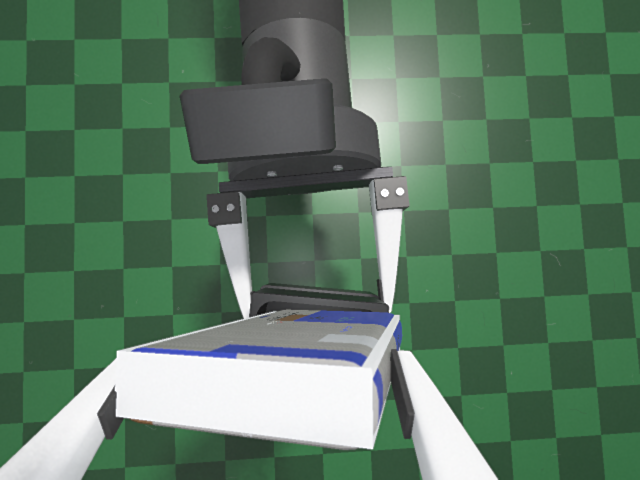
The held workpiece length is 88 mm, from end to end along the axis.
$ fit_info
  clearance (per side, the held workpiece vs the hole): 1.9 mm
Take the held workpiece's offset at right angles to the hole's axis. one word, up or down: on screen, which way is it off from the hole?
up
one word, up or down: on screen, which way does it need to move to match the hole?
down
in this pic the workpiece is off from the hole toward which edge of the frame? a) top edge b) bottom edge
a
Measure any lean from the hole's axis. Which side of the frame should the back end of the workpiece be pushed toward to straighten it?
Right
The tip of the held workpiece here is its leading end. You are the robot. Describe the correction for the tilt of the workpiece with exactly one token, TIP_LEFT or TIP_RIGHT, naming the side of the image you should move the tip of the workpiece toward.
TIP_LEFT
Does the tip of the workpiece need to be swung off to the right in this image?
No.
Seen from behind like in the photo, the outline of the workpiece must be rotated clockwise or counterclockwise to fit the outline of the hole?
clockwise
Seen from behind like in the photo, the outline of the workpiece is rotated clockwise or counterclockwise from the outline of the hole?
counterclockwise
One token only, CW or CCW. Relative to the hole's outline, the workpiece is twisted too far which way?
CCW
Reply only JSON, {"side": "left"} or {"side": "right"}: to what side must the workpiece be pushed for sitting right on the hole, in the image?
{"side": "left"}
